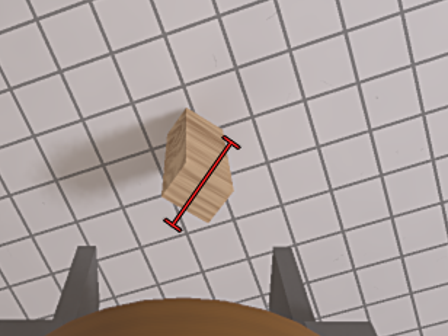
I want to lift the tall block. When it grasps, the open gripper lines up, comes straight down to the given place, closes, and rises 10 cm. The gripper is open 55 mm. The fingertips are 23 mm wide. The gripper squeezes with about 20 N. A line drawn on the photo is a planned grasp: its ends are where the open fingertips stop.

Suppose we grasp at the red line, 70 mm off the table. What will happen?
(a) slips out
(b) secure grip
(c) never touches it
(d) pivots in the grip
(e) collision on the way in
b
